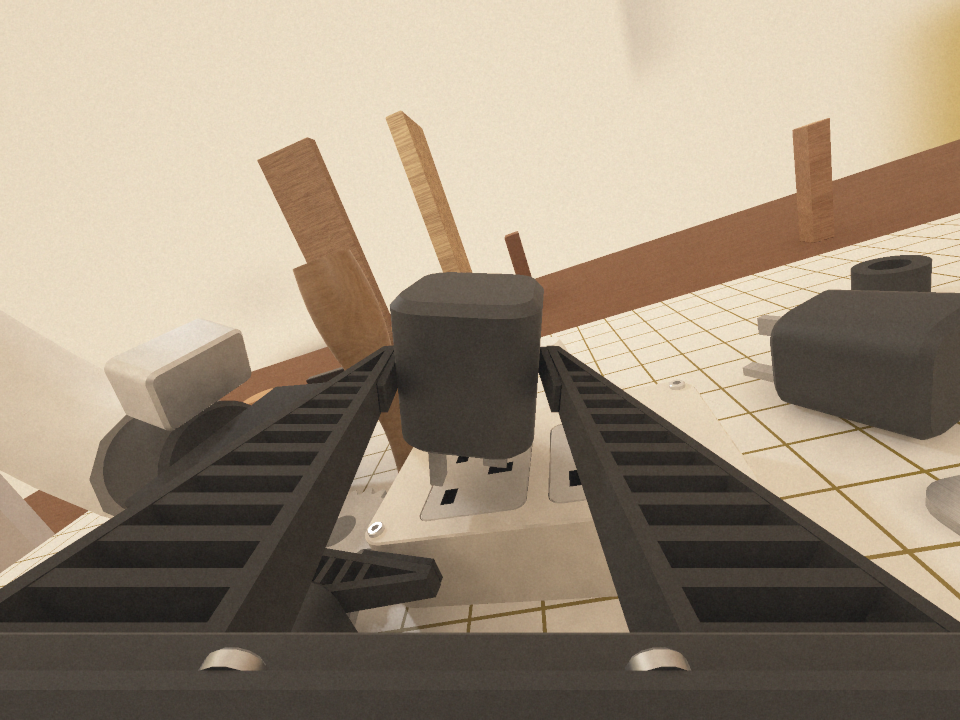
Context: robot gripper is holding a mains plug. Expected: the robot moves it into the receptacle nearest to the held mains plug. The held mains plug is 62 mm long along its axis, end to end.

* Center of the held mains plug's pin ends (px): (473, 461)
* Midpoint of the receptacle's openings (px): (480, 471)
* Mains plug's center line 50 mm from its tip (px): (472, 325)
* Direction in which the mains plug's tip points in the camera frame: [0.00, 0.92, 0.40]
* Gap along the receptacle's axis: 6.7 mm
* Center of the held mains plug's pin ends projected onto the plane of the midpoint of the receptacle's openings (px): (480, 477)
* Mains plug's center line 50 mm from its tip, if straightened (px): (419, 330)
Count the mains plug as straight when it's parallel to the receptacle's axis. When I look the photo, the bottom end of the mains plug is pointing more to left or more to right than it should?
left
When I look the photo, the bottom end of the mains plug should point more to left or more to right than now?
right
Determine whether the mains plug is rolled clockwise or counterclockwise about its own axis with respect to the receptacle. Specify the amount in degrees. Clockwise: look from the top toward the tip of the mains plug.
Counterclockwise, 1°
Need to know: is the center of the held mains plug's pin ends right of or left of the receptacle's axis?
Left
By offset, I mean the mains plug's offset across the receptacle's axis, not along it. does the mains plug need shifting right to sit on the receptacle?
yes
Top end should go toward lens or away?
away
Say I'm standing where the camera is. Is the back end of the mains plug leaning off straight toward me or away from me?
Toward
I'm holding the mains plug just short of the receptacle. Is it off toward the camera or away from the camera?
It's off toward the camera.
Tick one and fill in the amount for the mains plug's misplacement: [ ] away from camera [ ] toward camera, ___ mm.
Toward camera, 3.0 mm
